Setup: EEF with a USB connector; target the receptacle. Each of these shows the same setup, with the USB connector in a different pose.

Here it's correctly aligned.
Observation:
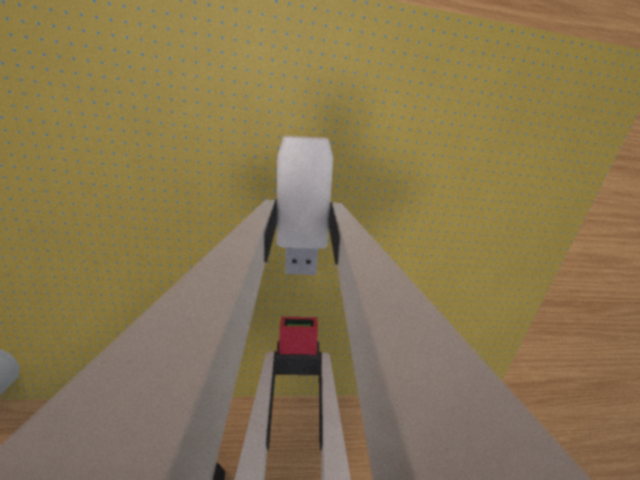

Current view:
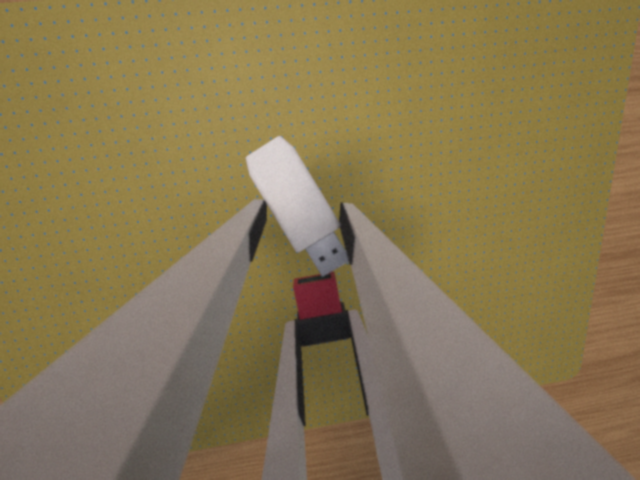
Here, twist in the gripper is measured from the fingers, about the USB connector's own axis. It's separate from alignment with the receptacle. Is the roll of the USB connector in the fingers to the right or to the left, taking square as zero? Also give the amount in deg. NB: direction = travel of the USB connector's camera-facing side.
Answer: 7° left

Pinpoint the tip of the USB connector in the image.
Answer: (336, 267)

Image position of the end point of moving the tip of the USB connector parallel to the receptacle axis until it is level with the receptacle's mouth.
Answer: (337, 274)

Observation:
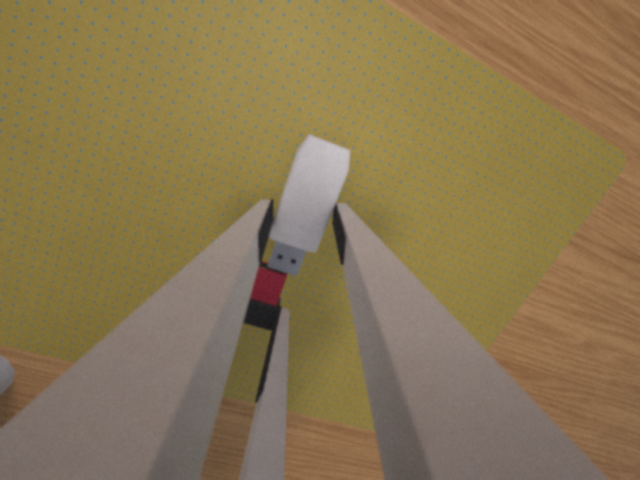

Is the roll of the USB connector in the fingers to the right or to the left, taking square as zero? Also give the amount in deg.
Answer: 1° left

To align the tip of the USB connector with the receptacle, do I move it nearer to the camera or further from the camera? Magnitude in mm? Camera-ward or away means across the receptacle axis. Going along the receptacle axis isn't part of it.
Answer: 0.5 mm further

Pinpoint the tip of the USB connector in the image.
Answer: (282, 269)

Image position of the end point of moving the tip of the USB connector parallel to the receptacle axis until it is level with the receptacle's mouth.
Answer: (281, 271)

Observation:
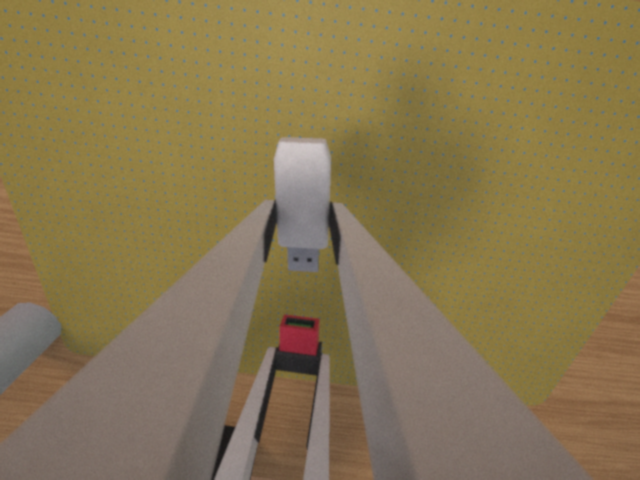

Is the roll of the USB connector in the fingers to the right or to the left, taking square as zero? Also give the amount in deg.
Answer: 6° left

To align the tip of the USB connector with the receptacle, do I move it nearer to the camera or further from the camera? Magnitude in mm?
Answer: 4.5 mm nearer

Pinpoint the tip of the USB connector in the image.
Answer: (303, 268)

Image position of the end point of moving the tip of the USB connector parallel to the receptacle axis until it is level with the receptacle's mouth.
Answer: (302, 315)

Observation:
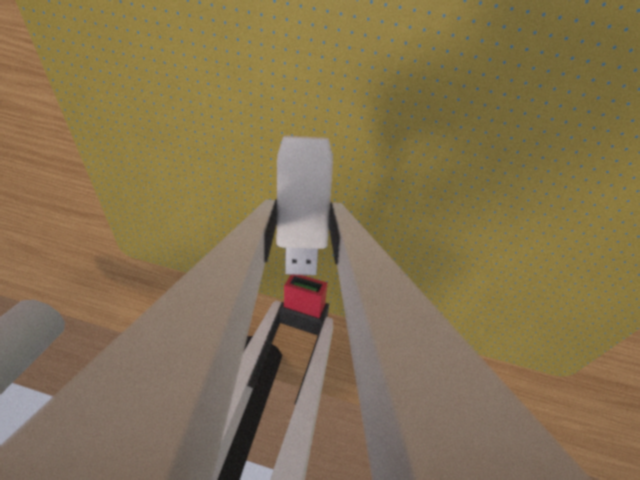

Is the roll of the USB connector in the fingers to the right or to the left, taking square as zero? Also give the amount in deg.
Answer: 0°

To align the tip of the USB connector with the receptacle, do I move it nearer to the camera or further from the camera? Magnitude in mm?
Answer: 0.8 mm nearer

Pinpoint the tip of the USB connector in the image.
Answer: (301, 272)

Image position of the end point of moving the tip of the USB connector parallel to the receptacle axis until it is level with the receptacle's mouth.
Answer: (300, 282)
